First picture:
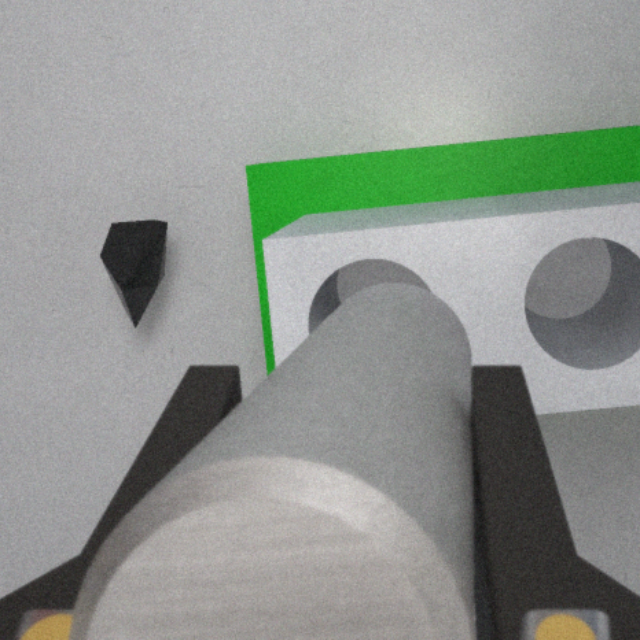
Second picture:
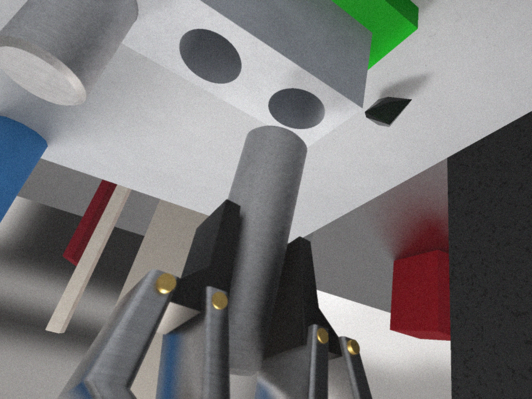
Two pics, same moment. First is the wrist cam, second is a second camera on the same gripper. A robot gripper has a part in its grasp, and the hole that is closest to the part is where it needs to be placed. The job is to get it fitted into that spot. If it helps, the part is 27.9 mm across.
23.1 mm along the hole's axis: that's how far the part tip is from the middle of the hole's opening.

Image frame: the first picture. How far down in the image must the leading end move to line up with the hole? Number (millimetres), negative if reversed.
-0.4

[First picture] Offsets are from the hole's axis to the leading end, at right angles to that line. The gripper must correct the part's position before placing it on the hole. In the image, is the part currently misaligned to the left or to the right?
To the right

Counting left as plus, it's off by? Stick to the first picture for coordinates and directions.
-5.8 mm

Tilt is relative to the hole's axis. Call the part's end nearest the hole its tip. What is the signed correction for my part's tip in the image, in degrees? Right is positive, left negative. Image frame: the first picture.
-2°

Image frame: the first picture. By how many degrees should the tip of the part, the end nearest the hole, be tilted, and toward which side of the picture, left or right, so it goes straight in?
2° to the left

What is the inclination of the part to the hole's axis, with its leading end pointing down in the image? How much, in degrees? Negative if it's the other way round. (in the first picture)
3

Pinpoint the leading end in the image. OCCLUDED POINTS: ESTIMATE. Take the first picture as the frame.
(395, 358)

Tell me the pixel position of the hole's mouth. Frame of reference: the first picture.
(374, 324)

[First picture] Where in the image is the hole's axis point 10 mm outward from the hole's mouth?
(370, 336)

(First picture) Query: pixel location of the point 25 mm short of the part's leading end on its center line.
(379, 396)

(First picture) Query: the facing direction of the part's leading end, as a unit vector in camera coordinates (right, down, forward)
[0.05, 0.04, 1.00]

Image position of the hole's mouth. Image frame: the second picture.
(296, 110)

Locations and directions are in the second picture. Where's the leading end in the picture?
(277, 141)

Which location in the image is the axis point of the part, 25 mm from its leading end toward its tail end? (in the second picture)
(264, 191)

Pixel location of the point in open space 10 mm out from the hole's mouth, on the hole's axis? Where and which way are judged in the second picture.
(292, 126)

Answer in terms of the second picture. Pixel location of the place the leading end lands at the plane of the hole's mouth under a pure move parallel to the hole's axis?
(287, 103)

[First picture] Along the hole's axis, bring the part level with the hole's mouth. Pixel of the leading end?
(401, 326)

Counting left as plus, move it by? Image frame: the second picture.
-4.9 mm
